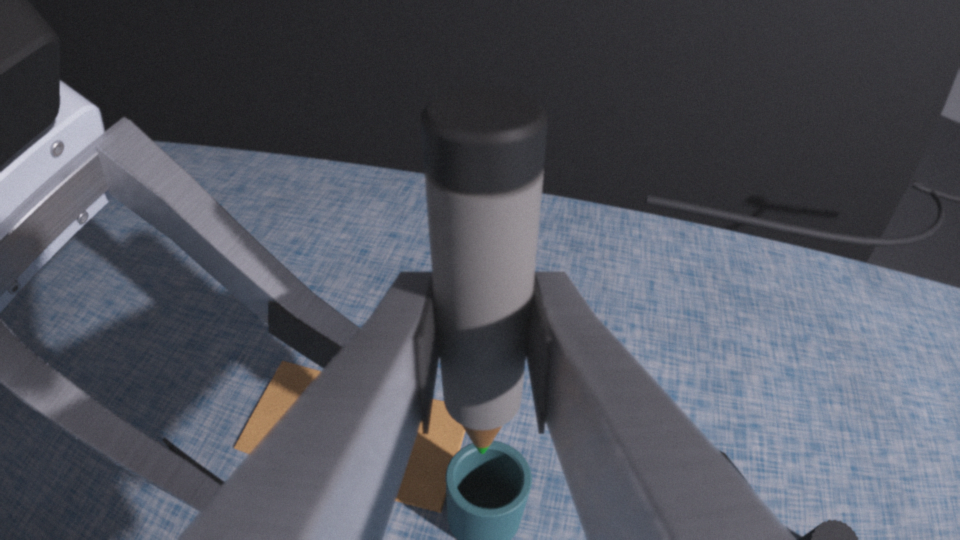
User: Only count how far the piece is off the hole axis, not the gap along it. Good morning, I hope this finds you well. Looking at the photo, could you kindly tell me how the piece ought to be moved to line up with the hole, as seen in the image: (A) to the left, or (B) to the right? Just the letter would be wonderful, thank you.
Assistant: B

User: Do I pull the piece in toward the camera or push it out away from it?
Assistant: Pull it in toward the camera, 2.6 mm.

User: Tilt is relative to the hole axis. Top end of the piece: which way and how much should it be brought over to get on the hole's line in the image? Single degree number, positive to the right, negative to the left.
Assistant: 2°
